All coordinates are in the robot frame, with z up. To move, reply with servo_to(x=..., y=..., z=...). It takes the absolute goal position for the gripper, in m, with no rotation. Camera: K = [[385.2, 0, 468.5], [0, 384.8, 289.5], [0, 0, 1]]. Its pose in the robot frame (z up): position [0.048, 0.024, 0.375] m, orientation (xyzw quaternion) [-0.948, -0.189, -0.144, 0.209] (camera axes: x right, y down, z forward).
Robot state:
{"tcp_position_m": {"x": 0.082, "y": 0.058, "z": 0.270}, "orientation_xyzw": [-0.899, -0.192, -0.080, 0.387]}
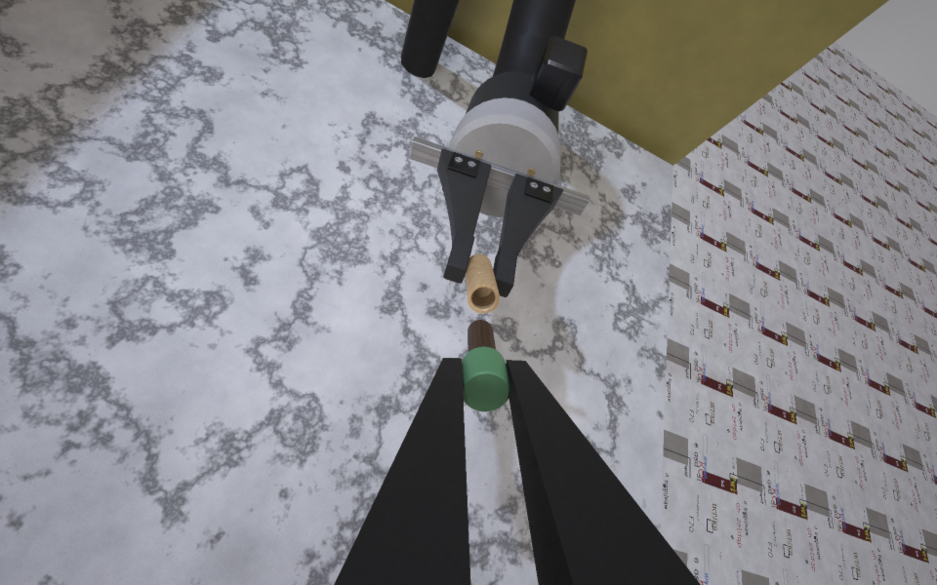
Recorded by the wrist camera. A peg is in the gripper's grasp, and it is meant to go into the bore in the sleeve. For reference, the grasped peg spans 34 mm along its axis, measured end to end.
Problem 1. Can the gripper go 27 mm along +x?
servo_to(x=0.109, y=0.058, z=0.270)

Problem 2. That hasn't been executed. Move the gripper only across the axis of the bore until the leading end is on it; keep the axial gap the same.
servo_to(x=0.084, y=0.059, z=0.271)
